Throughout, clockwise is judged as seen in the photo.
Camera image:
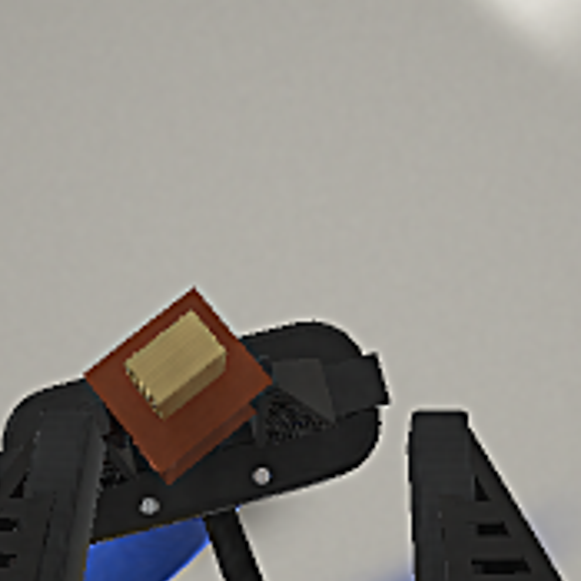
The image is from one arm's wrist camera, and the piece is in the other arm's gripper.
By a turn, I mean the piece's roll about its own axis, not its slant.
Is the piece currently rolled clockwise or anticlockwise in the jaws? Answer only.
Anticlockwise
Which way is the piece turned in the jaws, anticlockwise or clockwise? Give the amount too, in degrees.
25° anticlockwise
